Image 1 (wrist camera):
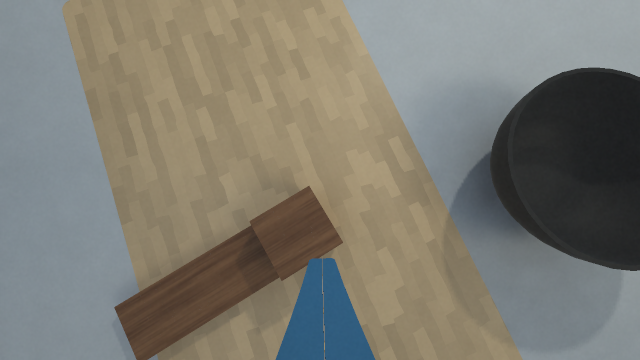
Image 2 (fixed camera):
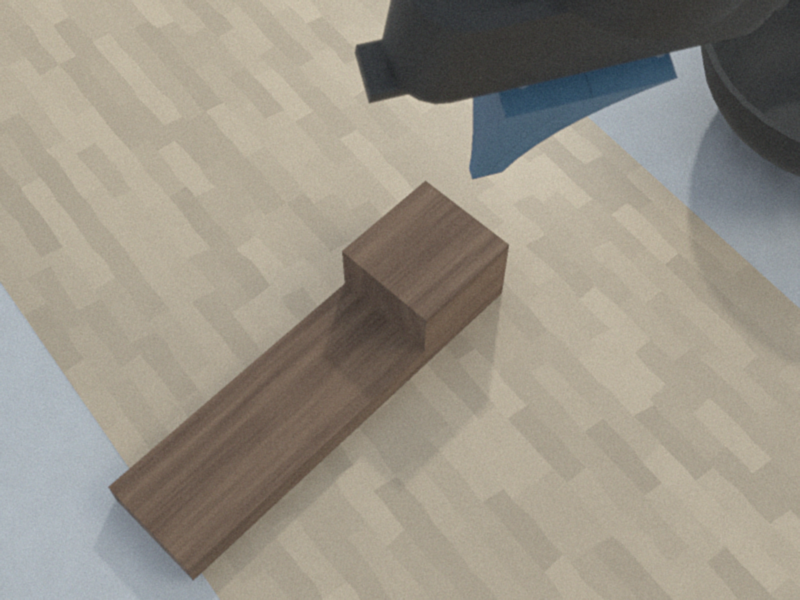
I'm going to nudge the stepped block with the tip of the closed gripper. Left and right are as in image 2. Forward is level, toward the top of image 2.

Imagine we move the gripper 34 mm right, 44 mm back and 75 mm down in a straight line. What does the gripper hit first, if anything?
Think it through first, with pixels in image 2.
Path of the gripper's tip: (484, 171) to (566, 388)
Height above the table: 89 mm to 14 mm
Nothing is in the way.
Answer: Nothing
